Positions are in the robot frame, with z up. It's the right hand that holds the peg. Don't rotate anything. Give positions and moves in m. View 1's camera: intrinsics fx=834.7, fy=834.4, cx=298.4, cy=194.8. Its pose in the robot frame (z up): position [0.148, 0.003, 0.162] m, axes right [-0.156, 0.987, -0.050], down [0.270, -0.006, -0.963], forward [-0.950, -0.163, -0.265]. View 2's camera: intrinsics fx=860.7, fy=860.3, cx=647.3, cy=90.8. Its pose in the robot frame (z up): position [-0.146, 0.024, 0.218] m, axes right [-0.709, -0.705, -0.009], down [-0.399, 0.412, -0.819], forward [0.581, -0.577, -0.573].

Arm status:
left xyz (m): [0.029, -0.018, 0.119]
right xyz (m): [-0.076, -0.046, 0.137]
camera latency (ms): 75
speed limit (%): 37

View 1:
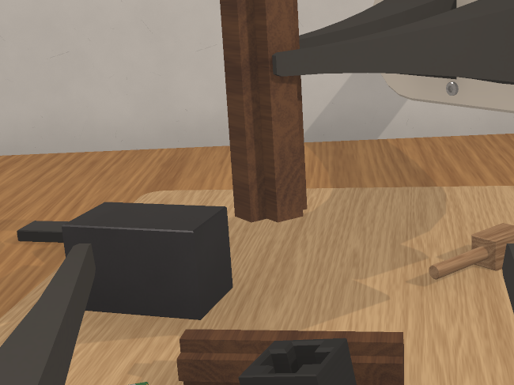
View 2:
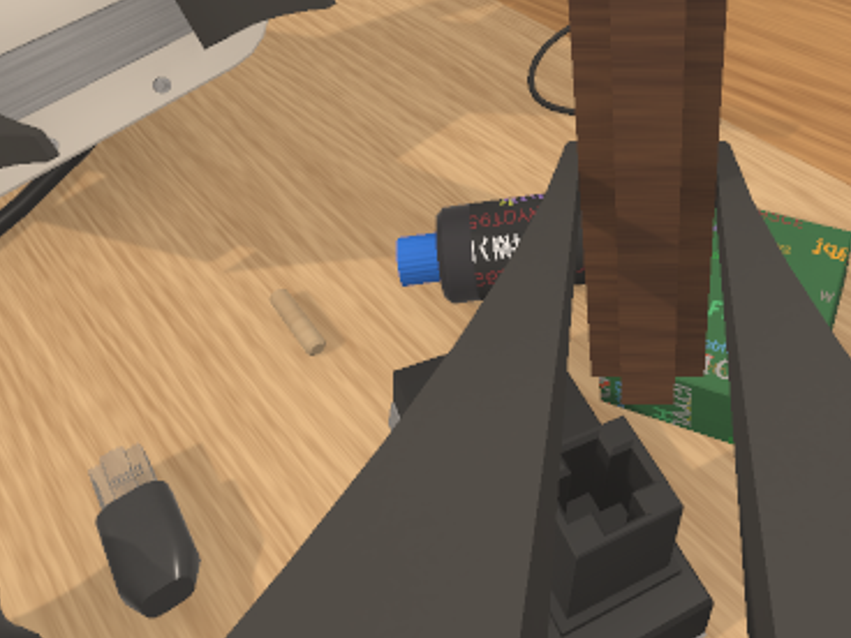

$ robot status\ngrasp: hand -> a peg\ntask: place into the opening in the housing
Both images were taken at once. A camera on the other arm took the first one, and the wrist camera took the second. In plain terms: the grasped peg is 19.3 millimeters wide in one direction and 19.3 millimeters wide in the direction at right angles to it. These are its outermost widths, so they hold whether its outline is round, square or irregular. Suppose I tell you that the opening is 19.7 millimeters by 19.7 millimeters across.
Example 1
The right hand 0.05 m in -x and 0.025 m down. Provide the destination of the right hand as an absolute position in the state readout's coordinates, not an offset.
[-0.126, -0.046, 0.112]
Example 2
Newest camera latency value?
75 ms
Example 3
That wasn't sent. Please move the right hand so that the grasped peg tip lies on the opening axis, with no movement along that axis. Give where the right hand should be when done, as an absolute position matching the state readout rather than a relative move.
[-0.070, -0.047, 0.137]
